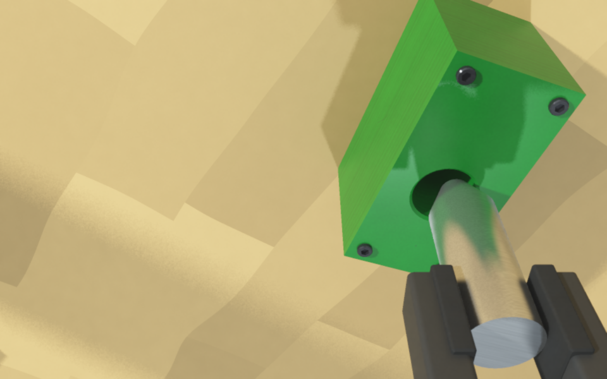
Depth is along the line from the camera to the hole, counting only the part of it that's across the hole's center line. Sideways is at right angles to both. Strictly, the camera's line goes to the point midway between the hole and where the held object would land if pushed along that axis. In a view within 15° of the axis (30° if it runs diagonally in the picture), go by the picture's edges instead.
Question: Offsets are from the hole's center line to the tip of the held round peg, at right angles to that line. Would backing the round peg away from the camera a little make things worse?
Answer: No
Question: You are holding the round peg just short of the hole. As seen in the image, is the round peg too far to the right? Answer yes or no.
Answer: Yes
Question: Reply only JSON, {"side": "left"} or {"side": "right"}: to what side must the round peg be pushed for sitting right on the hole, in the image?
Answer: {"side": "left"}
